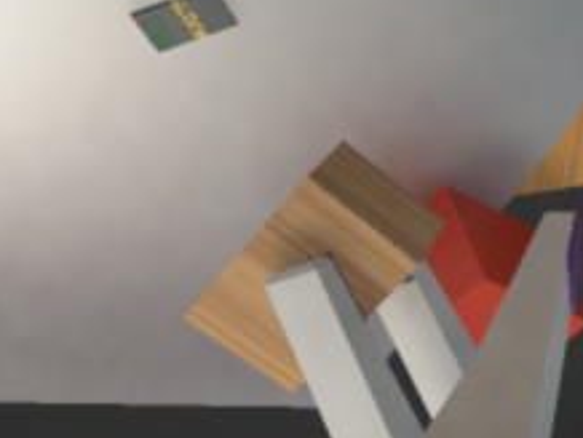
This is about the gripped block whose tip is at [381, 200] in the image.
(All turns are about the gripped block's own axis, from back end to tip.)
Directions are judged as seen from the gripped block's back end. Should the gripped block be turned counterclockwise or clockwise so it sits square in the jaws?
Counterclockwise
